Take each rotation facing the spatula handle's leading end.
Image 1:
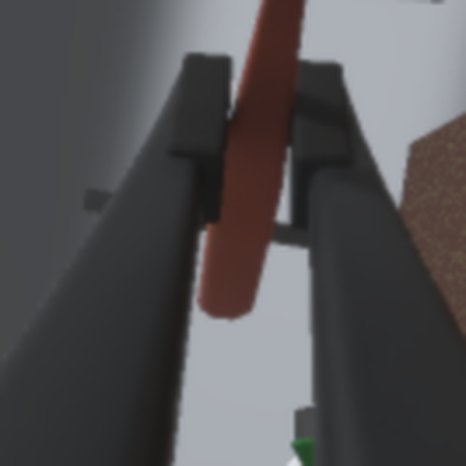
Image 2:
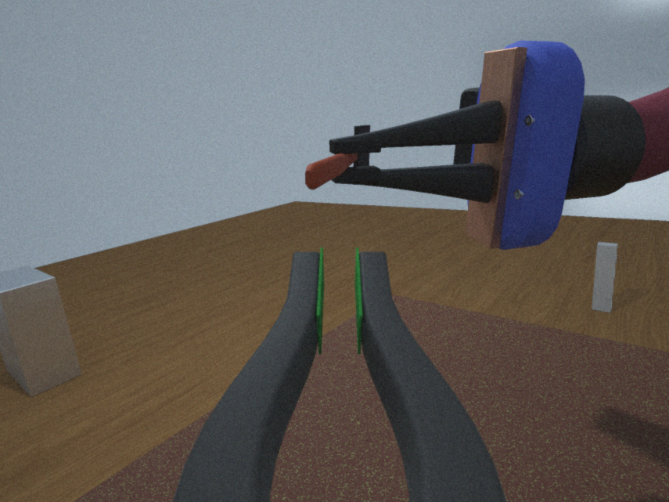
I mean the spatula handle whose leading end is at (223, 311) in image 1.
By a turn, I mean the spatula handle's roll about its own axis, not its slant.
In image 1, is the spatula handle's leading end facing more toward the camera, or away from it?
away
